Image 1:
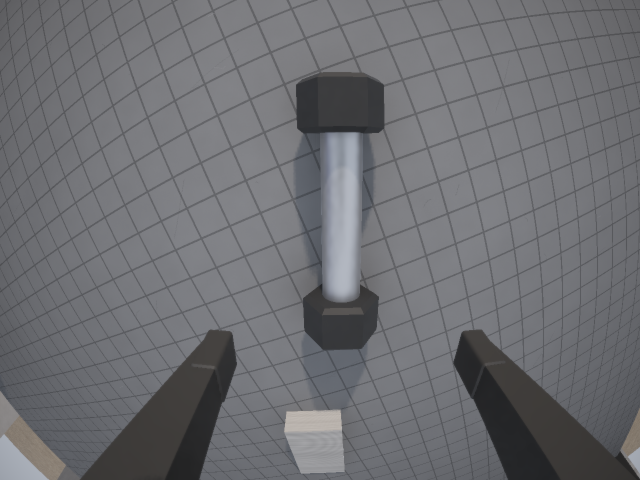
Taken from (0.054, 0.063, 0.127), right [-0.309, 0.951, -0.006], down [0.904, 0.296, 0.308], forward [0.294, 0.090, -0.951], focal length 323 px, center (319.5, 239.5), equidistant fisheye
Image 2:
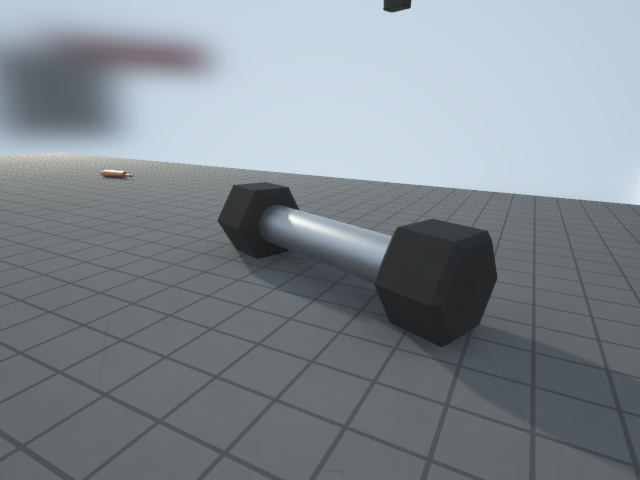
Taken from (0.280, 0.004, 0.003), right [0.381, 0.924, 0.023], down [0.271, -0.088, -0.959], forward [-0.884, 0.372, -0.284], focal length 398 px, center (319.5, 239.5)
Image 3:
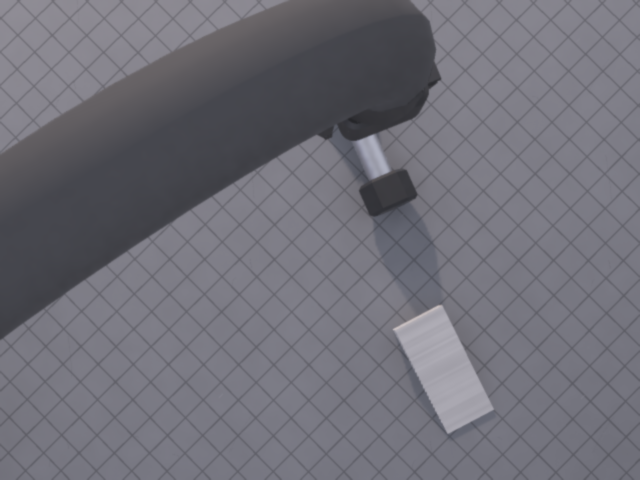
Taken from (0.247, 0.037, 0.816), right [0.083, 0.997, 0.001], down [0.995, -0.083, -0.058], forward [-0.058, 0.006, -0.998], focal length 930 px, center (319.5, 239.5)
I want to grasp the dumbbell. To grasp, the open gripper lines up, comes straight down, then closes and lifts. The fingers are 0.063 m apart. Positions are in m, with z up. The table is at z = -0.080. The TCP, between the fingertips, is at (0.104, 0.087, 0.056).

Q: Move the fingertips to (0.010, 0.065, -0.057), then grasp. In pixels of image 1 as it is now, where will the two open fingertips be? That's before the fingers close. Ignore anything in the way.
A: (292, 68) and (404, 72)

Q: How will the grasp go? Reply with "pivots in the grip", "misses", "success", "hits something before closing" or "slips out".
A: slips out

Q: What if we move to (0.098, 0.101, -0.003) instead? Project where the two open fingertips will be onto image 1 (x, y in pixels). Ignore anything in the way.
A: (300, 265) and (439, 266)

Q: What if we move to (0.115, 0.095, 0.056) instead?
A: (256, 384) and (460, 380)

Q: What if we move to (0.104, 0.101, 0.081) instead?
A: (275, 430) and (529, 409)

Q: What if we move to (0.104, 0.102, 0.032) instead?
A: (293, 318) and (466, 316)

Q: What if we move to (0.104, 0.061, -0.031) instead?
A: (229, 231) and (350, 233)

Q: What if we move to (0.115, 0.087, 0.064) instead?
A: (223, 391) and (446, 391)

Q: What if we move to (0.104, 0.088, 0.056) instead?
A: (238, 349) and (459, 348)
